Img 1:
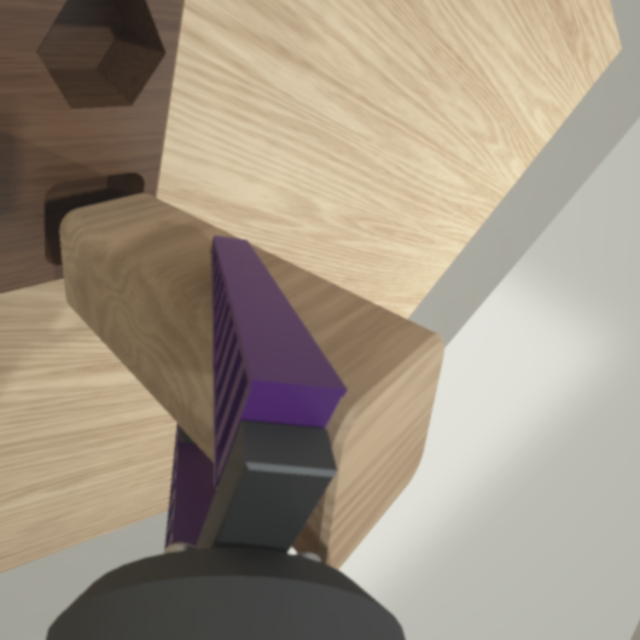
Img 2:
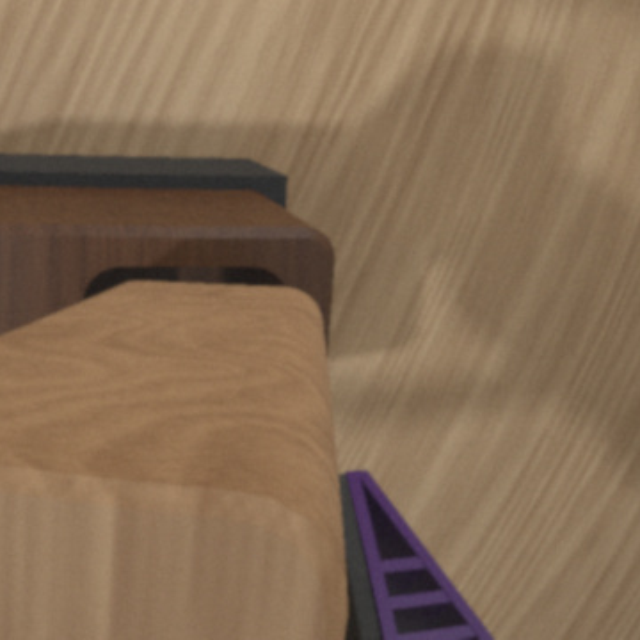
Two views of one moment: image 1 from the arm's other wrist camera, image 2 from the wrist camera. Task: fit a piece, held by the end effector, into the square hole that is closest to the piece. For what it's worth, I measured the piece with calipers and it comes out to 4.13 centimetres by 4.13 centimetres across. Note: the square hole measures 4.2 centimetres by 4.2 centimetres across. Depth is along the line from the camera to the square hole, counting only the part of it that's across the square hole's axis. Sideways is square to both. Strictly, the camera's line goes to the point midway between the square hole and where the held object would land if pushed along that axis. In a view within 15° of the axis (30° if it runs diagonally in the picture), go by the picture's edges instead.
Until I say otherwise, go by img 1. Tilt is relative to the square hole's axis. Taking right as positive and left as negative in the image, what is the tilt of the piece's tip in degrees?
-14°
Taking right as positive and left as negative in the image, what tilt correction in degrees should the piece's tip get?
14°
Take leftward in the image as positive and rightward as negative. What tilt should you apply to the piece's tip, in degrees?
-14°
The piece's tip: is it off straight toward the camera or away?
Away, by 11°.
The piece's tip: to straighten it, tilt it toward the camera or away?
Toward, by 11°.
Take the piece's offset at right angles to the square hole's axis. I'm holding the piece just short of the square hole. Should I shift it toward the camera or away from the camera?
I should shift it toward the camera.
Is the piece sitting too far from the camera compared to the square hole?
Yes
